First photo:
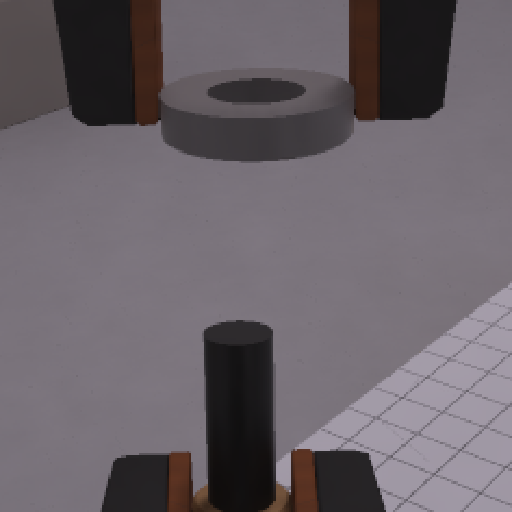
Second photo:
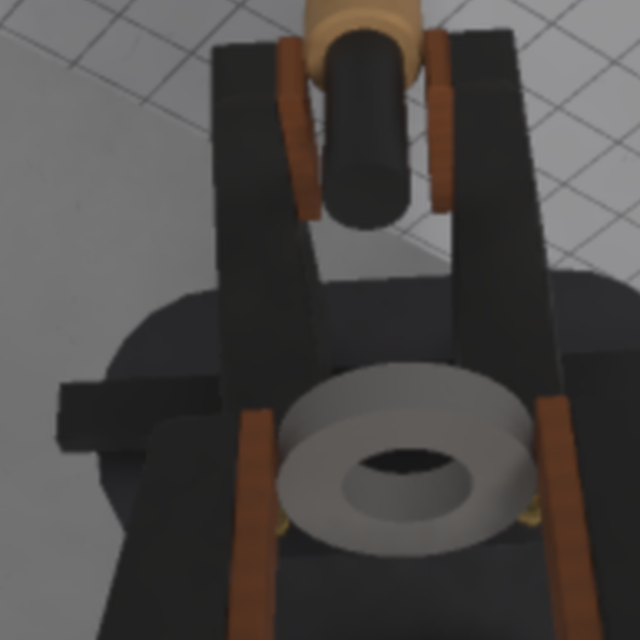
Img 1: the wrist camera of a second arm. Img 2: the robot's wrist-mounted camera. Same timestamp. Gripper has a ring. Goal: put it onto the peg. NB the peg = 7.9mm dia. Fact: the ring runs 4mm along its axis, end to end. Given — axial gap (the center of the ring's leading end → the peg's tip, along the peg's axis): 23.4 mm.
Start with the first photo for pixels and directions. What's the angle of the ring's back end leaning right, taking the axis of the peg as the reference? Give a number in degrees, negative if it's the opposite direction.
0
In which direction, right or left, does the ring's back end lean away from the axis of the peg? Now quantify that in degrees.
0°
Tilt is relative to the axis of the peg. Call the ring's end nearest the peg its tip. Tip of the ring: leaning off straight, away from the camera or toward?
Away
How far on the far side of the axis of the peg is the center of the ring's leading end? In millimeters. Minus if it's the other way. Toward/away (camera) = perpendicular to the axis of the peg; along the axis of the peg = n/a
-5
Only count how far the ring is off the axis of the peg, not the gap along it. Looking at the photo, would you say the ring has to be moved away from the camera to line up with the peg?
Yes
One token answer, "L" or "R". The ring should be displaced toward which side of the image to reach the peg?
L
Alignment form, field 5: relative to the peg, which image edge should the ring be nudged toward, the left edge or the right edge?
Left edge
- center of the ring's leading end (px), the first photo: (257, 132)
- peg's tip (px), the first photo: (238, 332)
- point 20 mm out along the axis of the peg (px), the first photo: (234, 156)
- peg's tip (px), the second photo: (366, 197)
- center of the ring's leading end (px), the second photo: (405, 437)
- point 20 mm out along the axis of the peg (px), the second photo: (370, 364)
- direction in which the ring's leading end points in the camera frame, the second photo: [-0.04, -0.67, 0.74]
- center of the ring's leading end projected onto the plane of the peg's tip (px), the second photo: (397, 236)
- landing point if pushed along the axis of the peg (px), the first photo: (261, 347)
